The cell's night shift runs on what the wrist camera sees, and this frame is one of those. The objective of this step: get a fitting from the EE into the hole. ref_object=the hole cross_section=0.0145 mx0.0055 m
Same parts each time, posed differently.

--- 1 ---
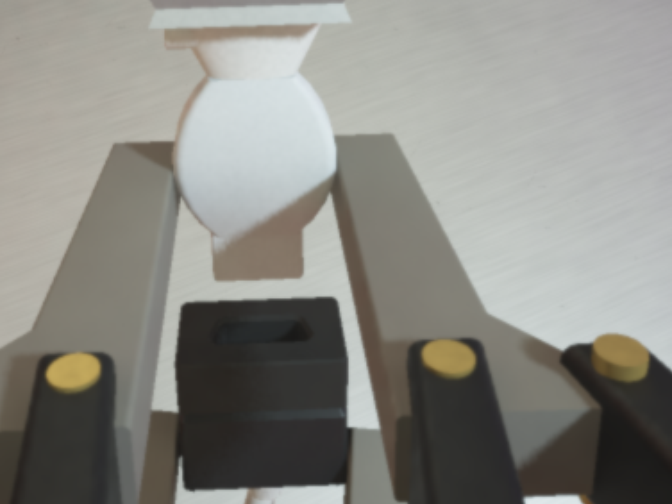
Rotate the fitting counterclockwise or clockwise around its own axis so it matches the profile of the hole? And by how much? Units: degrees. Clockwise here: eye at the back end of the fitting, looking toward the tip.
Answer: 0.0°
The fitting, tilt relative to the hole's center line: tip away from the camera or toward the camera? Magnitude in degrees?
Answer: 0.0°

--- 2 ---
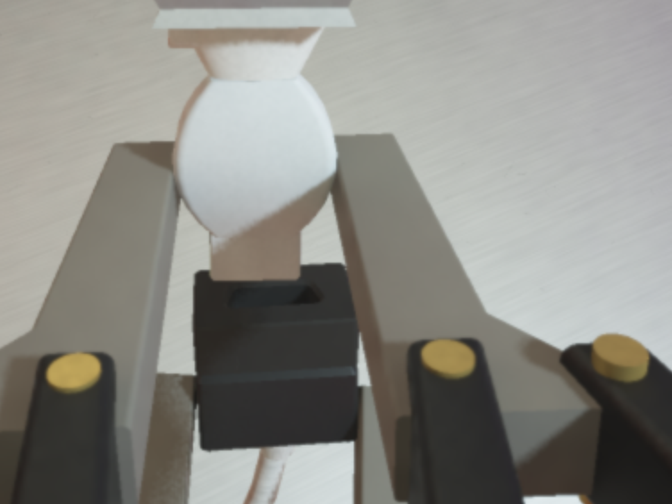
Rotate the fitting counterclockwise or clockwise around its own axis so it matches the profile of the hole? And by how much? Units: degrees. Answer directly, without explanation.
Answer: Counterclockwise, 2.0°
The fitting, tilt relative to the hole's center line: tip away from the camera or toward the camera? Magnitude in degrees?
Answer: Away, 0.6°

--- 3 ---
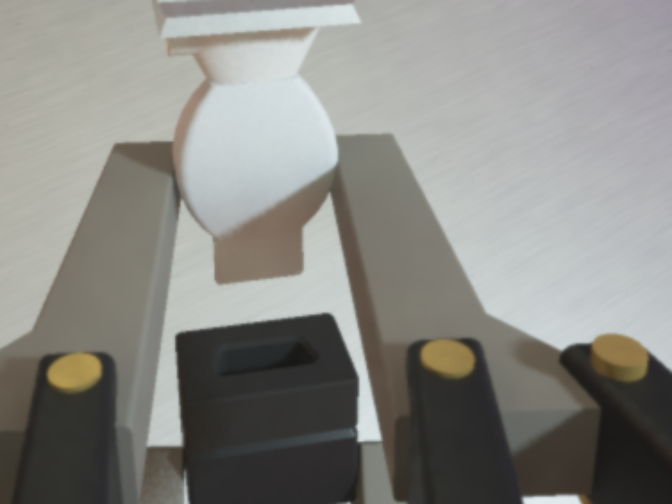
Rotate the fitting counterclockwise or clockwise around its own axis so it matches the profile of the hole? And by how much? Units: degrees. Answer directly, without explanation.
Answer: Clockwise, 0.1°
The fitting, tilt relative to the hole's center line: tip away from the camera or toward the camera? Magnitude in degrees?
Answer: 0.0°

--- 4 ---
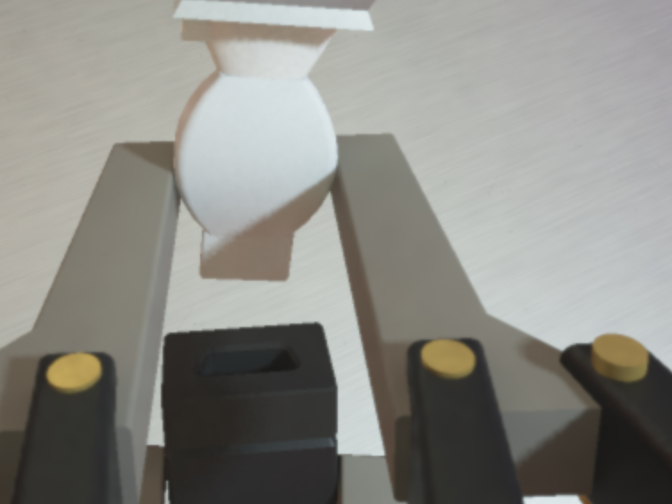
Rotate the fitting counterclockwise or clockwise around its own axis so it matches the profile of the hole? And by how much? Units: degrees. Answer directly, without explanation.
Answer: Clockwise, 0.1°
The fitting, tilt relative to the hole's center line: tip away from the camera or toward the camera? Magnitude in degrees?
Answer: Toward, 0.4°

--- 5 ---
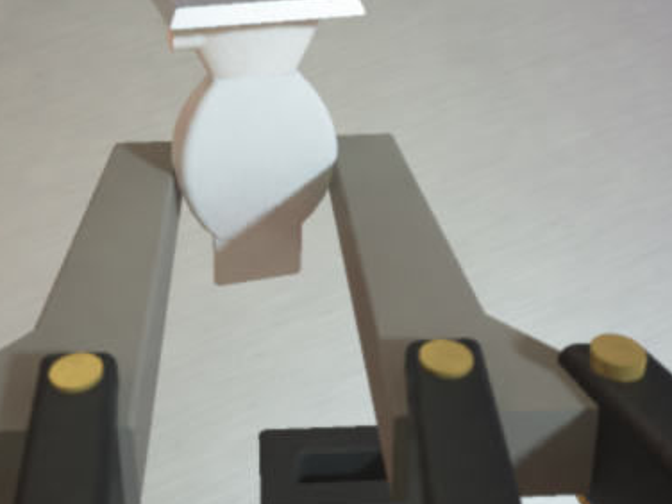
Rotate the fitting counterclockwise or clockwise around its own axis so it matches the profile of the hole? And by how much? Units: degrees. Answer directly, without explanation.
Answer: Clockwise, 14.3°
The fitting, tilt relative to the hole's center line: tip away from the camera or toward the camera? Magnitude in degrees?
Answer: Toward, 1.3°

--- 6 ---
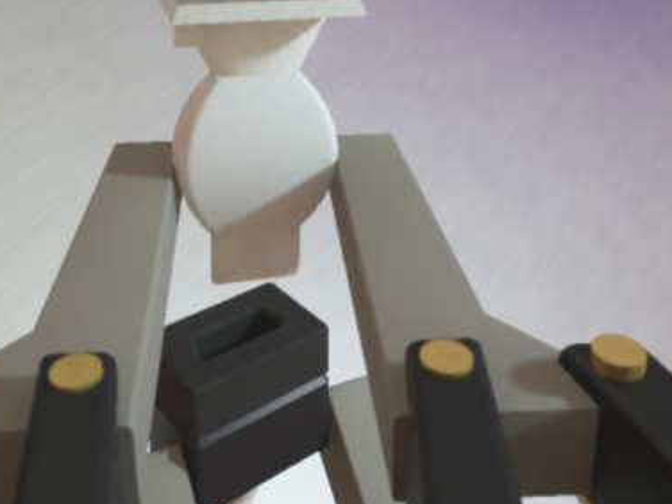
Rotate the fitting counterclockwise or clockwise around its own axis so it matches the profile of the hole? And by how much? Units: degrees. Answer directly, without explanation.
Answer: Counterclockwise, 21.4°
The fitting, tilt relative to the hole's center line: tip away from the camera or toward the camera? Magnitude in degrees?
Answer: Toward, 1.6°

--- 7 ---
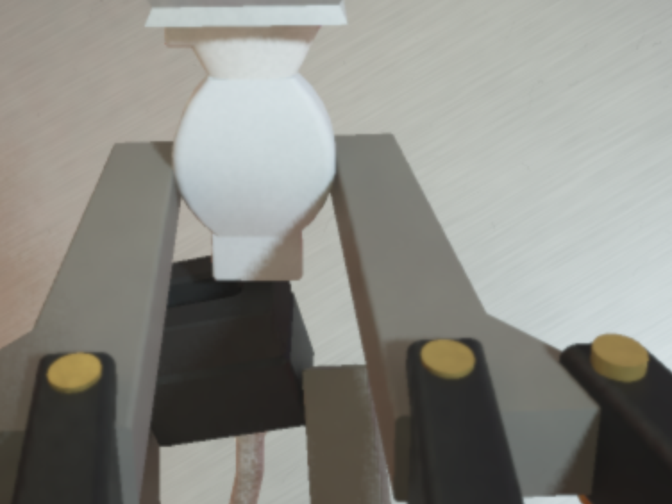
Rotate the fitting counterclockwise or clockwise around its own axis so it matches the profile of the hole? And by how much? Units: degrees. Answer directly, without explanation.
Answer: Clockwise, 2.5°
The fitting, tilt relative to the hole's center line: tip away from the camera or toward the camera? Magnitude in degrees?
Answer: Toward, 1.4°

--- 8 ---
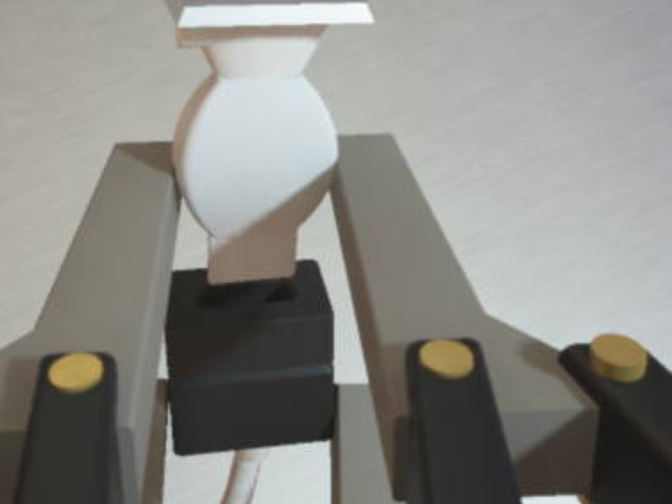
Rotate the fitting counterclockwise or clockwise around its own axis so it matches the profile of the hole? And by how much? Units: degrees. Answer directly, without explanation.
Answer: Clockwise, 7.5°
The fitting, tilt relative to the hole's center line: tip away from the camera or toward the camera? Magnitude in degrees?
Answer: Toward, 0.4°
